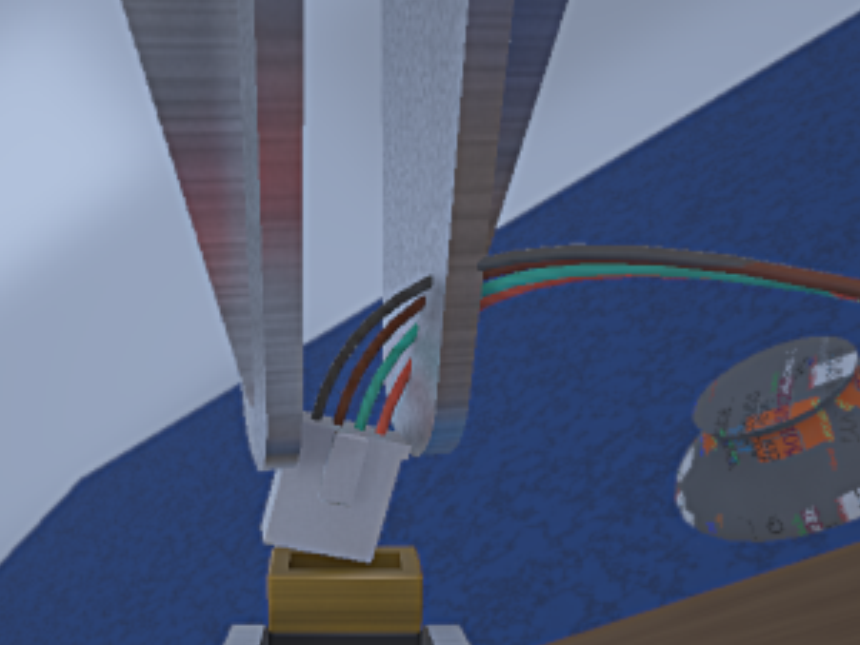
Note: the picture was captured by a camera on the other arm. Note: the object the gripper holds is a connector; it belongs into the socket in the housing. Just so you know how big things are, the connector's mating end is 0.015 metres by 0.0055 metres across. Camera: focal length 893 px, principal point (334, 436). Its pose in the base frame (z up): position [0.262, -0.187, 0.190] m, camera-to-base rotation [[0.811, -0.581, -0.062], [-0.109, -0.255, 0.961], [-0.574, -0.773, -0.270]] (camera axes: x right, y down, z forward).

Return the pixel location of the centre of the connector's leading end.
(315, 546)
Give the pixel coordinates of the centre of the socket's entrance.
(345, 560)
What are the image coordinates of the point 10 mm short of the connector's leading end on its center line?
(333, 479)
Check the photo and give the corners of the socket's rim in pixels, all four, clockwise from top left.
(290, 552), (399, 552), (402, 568), (288, 568)
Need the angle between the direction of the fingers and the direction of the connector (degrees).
16.5
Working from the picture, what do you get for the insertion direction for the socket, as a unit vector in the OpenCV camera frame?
[0.00, 0.97, 0.26]
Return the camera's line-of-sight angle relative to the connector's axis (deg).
68.7
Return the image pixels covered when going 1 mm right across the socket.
7.2
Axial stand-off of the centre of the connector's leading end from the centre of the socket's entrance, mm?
2.0 mm
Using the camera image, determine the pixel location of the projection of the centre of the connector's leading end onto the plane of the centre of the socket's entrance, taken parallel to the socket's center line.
(315, 560)
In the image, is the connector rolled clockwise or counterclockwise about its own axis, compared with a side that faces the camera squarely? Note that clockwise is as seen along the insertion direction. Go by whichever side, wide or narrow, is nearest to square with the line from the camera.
Counterclockwise
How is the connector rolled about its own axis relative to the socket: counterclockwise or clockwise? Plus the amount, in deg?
8.2° counterclockwise
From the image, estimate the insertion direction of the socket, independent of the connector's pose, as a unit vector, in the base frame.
[-0.58, 0.00, -0.82]
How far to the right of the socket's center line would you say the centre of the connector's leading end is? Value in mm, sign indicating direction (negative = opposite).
-4.1
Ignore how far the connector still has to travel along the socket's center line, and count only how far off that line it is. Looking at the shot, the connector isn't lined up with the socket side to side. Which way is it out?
Left
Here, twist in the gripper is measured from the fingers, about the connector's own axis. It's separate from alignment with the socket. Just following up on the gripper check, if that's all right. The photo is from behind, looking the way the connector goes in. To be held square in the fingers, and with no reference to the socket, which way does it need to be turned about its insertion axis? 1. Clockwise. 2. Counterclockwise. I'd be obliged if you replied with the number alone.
2
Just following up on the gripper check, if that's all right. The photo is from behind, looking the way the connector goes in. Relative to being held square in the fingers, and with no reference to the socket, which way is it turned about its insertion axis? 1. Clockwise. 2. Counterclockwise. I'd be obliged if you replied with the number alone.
1
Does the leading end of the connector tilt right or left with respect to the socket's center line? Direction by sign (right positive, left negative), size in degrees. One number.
-14.7
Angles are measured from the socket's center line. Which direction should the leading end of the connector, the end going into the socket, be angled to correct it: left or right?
right
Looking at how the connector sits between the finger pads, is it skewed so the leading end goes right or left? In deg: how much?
16.0° left
